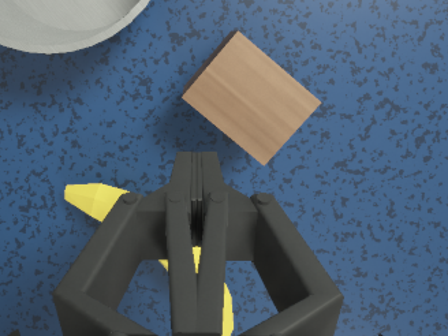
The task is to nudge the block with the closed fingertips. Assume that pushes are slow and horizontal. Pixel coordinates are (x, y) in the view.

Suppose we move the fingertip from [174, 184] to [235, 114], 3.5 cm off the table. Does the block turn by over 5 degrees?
No.
